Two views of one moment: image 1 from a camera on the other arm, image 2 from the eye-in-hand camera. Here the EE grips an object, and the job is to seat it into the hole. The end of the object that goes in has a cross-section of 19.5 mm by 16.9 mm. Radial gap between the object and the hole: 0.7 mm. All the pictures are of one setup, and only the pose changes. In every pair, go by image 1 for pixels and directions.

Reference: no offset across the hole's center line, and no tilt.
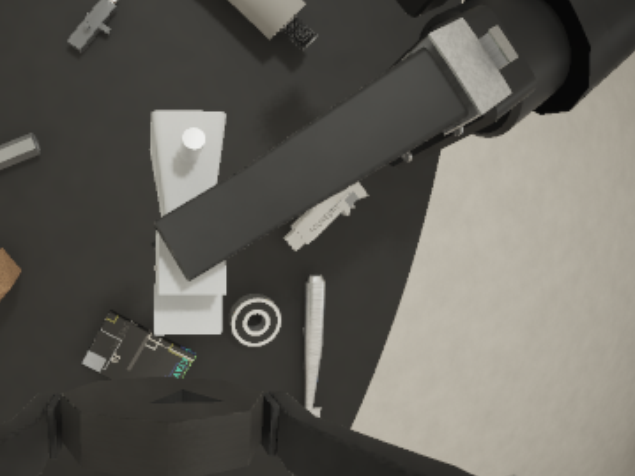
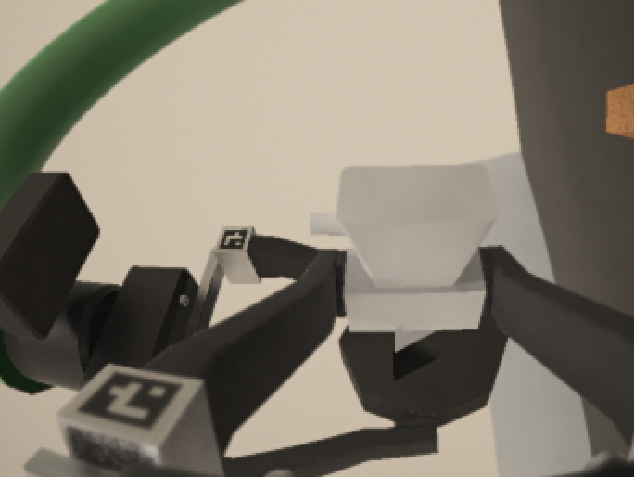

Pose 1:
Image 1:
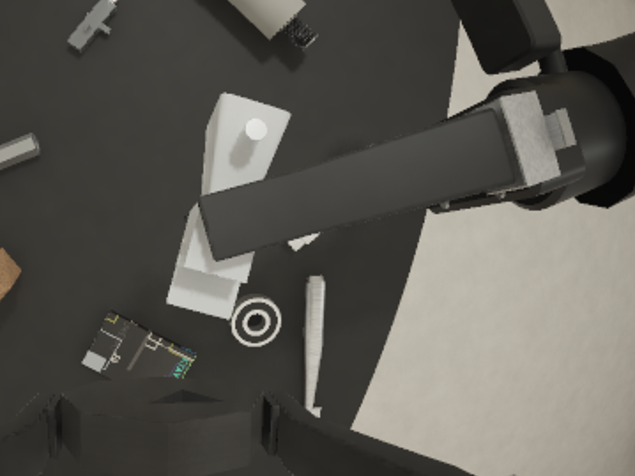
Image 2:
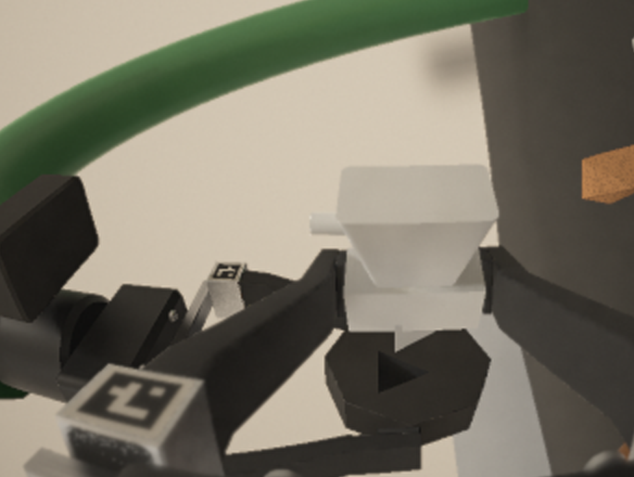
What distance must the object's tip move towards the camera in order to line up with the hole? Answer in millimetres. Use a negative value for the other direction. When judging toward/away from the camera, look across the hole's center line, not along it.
4
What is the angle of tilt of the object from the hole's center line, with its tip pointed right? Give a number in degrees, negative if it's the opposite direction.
-16
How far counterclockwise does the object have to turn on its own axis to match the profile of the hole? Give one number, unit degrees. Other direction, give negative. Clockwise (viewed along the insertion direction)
0
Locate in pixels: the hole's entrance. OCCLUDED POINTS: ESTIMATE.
(185, 397)
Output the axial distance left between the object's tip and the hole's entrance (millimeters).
26

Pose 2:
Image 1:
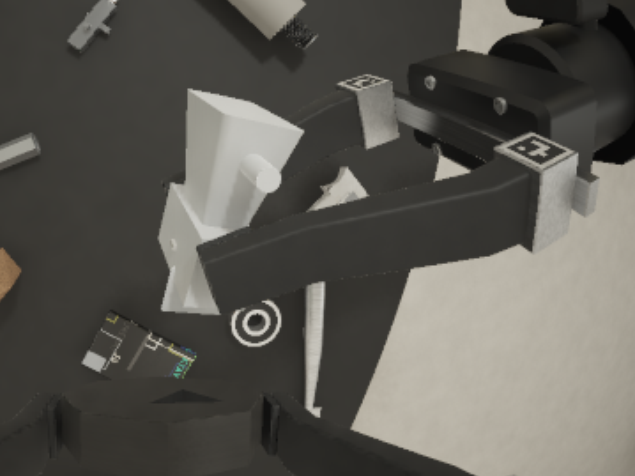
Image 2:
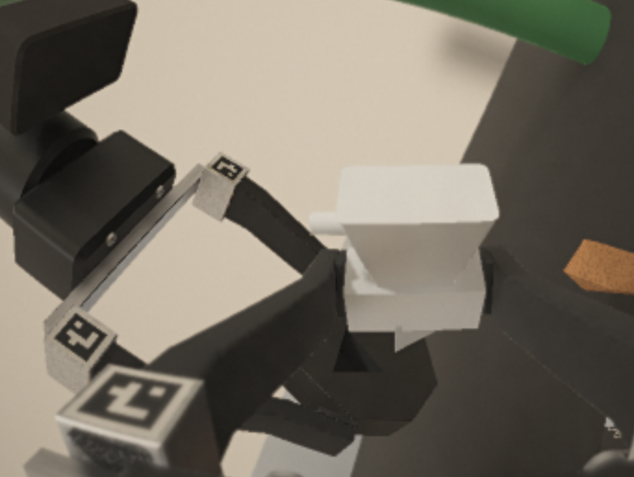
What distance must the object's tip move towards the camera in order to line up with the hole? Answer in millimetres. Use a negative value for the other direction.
6
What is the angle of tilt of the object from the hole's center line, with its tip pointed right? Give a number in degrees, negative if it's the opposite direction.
-14
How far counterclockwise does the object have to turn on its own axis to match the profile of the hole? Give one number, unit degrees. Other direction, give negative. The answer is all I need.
-11
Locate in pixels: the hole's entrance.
(185, 397)
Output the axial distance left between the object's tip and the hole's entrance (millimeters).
28
